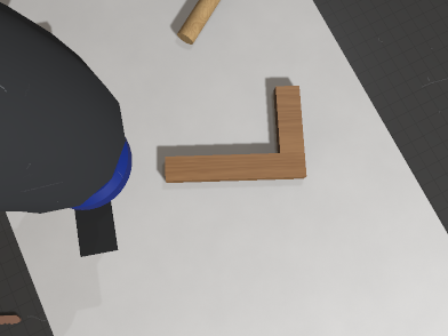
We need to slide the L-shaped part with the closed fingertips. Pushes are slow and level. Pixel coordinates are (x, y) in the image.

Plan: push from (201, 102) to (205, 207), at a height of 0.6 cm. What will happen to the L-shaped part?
It slides, and turns counterclockwise by about 40° (seen from above).
